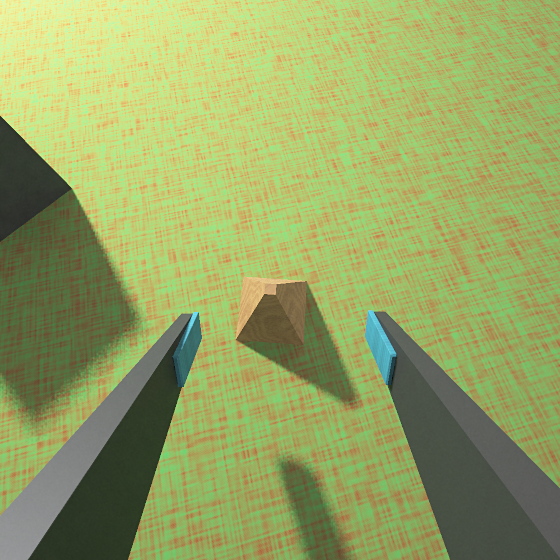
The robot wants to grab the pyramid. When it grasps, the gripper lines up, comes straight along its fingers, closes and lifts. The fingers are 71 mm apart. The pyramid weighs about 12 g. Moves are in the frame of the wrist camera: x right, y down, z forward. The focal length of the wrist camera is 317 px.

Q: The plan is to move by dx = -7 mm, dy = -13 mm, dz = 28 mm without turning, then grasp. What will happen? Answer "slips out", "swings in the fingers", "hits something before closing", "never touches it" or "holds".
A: holds

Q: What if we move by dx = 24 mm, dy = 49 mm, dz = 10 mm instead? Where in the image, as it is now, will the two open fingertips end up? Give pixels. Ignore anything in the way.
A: (257, 427) and (411, 425)
